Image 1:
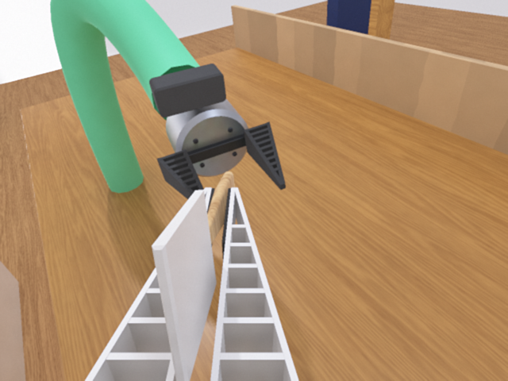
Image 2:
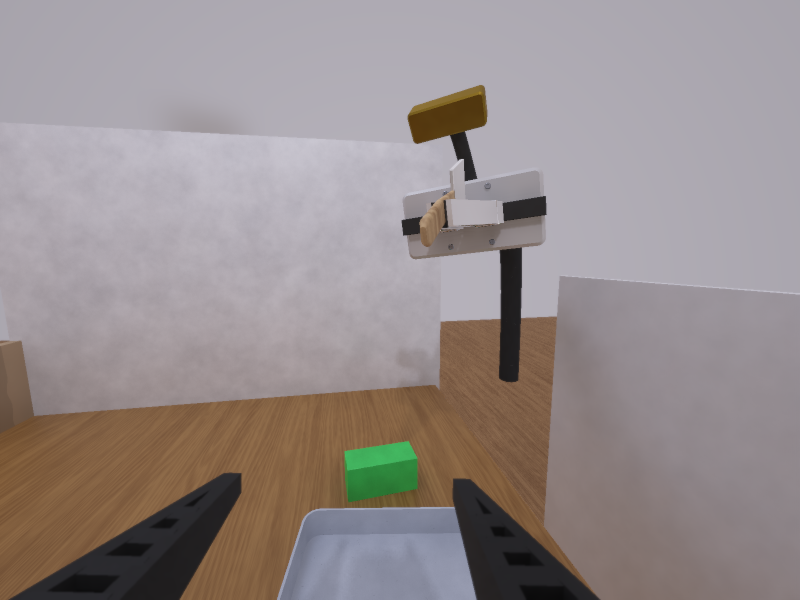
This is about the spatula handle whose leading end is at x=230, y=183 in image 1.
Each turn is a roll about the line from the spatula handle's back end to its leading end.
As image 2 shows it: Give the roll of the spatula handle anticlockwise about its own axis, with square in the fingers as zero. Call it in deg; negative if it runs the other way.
-5
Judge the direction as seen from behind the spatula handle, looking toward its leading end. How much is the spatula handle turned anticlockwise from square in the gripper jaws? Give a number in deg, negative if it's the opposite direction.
5
